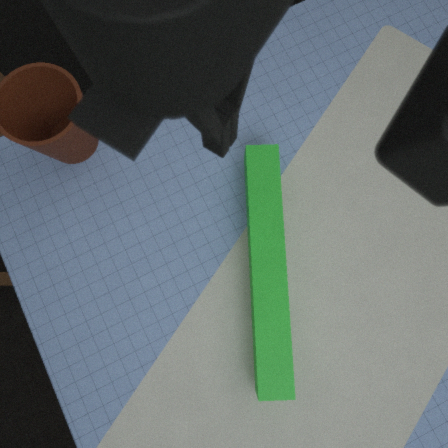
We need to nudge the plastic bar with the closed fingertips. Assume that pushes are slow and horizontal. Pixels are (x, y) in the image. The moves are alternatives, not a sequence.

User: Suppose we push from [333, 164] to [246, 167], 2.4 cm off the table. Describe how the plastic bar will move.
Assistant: It slides, and turns counterclockwise by about 15° (seen from above).

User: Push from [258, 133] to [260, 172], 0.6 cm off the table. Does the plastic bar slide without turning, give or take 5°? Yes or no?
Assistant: Yes

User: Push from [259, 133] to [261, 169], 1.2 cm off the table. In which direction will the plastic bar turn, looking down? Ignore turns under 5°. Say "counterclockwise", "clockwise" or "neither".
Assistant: neither
